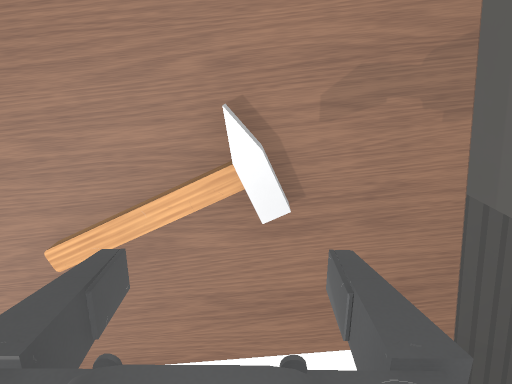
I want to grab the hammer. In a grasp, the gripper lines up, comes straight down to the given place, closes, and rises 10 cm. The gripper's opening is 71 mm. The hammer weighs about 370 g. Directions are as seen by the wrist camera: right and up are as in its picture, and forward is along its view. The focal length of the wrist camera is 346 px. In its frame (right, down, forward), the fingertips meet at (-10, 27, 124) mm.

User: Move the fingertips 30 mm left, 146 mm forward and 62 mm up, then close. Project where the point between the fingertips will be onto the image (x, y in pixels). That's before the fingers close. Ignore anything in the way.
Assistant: (205, 148)

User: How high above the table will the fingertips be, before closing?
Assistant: 7 mm

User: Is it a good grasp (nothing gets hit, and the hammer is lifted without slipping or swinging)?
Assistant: No

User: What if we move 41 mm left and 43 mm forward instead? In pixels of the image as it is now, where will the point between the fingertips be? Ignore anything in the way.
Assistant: (149, 249)

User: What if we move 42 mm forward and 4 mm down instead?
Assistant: (234, 257)

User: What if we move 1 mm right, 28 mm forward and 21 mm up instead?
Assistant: (236, 205)

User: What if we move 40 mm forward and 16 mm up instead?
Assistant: (234, 215)
